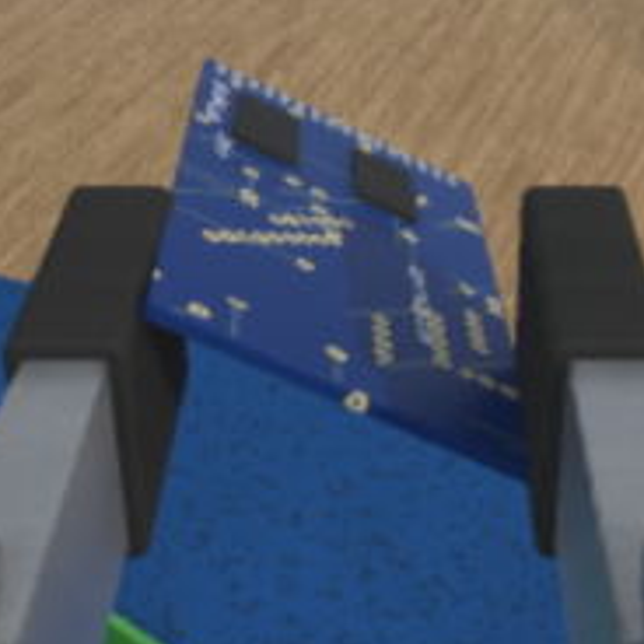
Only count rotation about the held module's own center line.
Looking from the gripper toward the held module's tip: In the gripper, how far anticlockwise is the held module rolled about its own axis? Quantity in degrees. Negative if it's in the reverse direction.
-27.8

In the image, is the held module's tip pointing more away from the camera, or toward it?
away

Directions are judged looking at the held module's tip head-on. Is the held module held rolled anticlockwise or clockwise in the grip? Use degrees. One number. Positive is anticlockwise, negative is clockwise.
27.8

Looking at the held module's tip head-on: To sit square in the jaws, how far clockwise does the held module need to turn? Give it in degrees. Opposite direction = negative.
27.8
